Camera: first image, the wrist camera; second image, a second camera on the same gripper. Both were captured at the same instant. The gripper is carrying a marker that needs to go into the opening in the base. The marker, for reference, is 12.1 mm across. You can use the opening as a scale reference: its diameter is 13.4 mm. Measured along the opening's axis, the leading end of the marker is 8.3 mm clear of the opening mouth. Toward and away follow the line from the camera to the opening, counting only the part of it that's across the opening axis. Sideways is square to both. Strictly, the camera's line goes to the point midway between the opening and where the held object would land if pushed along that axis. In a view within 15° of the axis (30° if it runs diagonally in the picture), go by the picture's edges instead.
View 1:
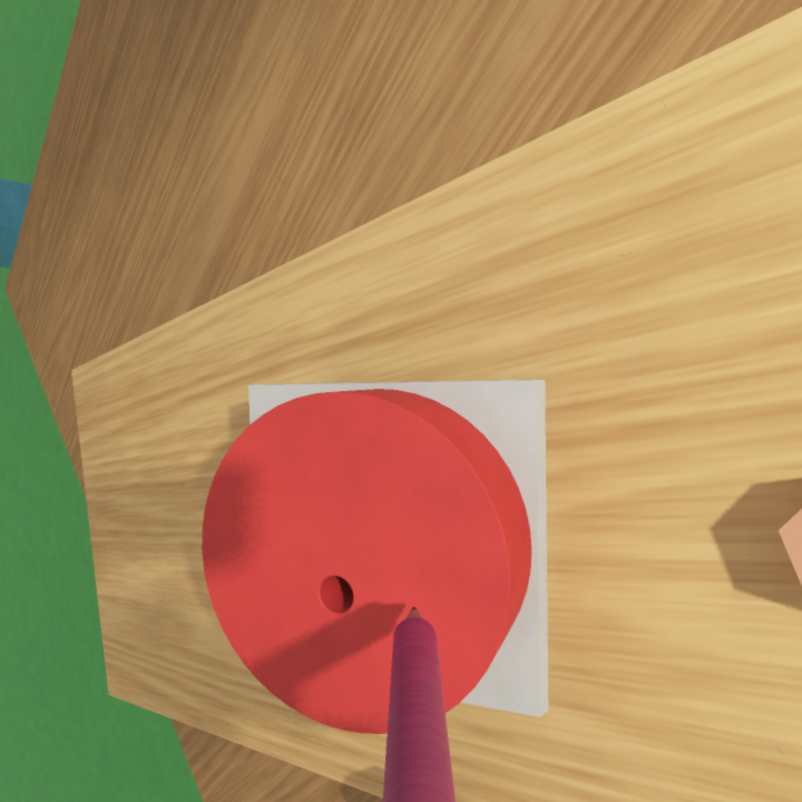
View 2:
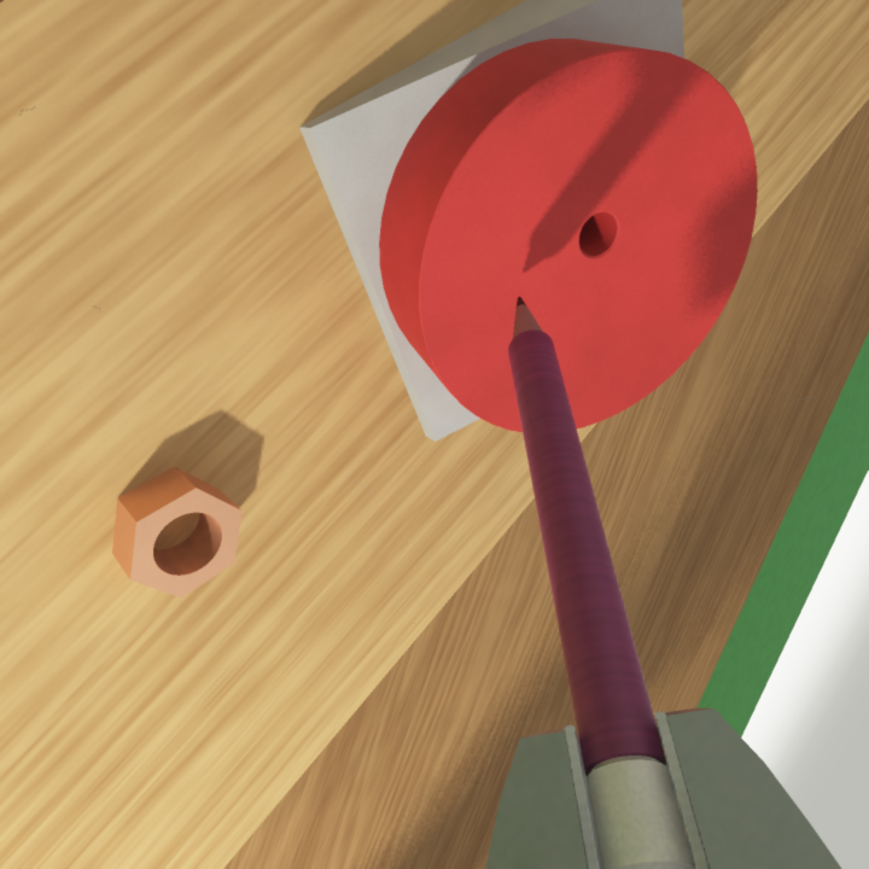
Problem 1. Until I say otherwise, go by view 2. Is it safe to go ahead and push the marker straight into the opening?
No. Swing the marker's rear end 18° up in the image and 12° away from the camera, pivoting on its leading end. Shift the marker 27 mm up in the image and 19 mm away from the camera. Then push it straight in.
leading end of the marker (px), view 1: [414, 608]
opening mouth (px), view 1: [335, 595]
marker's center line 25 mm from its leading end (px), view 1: [414, 638]
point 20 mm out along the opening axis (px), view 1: [306, 615]
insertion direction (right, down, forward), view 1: [0.38, -0.05, 0.92]
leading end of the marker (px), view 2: [519, 298]
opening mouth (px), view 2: [599, 235]
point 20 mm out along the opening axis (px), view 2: [639, 256]
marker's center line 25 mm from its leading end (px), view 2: [530, 349]
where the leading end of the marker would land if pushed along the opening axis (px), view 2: [506, 288]
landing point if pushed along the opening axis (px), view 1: [423, 599]
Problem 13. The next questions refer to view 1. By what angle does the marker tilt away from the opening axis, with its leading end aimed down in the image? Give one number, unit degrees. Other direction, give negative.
-12
